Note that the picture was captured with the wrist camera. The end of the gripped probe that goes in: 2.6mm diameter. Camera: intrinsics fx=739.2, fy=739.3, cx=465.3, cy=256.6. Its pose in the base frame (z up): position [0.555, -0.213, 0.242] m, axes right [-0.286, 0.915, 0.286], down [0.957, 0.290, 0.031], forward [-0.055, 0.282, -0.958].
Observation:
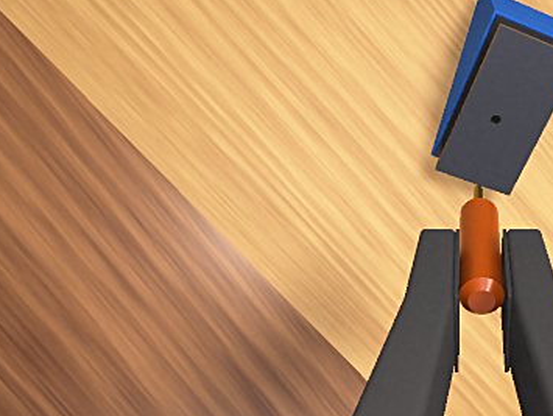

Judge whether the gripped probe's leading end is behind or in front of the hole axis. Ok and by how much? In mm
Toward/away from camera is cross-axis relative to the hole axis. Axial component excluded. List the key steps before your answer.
Tip at (478, 184), hole at (495, 120)
Gap along the axis ≈ 53.3 mm
Pushed straight in, it lands at (464, 109)
Its miss has a component of 18.3 px toward the viewer
Scale that way ≈ 2.71 px/mm
Offset = 18.3 / 2.71 = 6.8 mm
=> 6.8 mm in front
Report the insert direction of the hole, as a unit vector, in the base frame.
[-0.56, 0.00, -0.83]
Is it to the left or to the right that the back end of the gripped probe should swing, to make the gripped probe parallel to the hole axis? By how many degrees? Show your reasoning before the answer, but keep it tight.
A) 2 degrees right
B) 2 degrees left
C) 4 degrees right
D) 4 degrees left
Tip at (478, 184)
50 mm back along its center line: (481, 285)
If it were straight, that would be at (498, 290)
The difference has a component of 15.1 px to the left
At about 4.44 px/mm, that's 15.1 / 4.44 = 3.4 mm
Its back end leans asin(3.4 / 50) = 4° that way, so its tip points to the right
=> C
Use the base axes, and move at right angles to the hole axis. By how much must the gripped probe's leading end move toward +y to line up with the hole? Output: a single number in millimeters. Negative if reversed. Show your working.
Move to the right ≈ 9.8 mm, along [-0.49, 0.81, 0.33]
Move away from the viewer ≈ 6.7 mm, along [0.67, 0.59, -0.45]
y: 9.8 × 0.81 + 6.7 × 0.59 = 11.9 mm
=> 11.9
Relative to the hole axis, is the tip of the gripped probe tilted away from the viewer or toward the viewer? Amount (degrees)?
3 degrees away
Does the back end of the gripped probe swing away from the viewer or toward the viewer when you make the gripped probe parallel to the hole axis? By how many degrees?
3 degrees away
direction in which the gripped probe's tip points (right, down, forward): [0.00, -0.54, 0.84]
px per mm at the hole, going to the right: 2.9
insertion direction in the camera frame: [-0.08, -0.56, 0.82]
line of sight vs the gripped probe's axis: 27 degrees
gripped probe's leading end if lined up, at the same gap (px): (516, 196)
